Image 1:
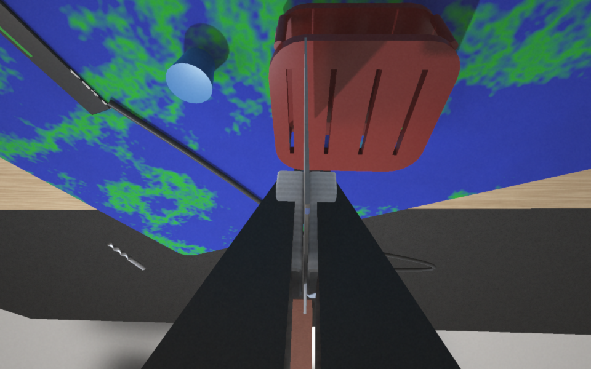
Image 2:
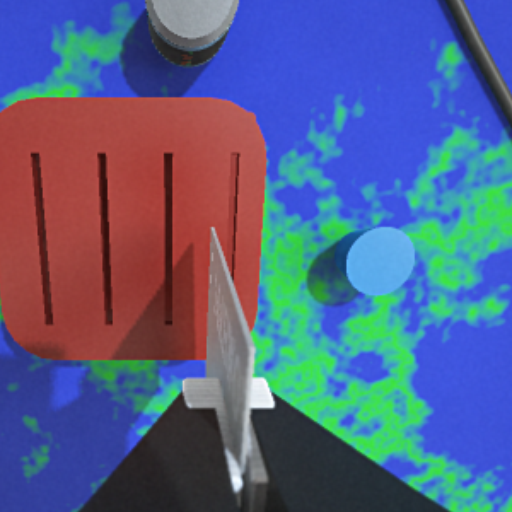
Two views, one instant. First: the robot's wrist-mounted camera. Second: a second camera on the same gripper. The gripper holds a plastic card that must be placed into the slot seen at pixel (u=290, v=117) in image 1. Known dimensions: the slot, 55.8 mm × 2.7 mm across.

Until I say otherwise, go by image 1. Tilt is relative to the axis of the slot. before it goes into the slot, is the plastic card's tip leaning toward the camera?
no
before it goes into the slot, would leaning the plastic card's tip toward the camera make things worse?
no
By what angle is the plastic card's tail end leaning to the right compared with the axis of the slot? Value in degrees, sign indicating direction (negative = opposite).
+0.8
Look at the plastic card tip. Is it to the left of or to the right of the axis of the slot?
Right
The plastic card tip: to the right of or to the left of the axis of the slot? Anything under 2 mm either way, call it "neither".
Right
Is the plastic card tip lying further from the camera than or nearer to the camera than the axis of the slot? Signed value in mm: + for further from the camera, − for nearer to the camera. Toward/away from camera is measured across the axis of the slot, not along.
-20
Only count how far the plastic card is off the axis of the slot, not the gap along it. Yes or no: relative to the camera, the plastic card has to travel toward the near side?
No
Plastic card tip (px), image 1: x=304, y=99
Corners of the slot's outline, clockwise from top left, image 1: x=286, y=69, x=291, y=69, x=294, y=153, x=289, y=153
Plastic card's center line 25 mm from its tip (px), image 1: x=305, y=131
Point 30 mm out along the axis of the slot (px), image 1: x=287, y=157
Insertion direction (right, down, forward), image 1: [0.04, -0.79, 0.62]
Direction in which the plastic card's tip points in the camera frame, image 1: [0.02, -0.72, 0.70]
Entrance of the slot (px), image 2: x=231, y=244
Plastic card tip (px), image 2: x=209, y=311
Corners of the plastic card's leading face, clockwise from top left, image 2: x=210, y=231, x=213, y=231, x=207, y=381, x=205, y=381
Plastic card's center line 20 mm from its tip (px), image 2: x=213, y=336
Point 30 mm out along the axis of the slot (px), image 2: x=244, y=257
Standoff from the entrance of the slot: 12 mm
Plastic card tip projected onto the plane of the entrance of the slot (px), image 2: x=206, y=303
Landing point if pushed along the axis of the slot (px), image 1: x=305, y=84
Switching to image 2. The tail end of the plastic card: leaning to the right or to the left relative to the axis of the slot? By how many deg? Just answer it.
1.2 deg left
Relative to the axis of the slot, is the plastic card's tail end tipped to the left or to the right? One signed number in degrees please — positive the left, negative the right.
+1.2
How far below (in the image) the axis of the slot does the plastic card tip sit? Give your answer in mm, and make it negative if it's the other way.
+20
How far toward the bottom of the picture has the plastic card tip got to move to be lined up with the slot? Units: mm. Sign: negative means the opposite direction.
-20
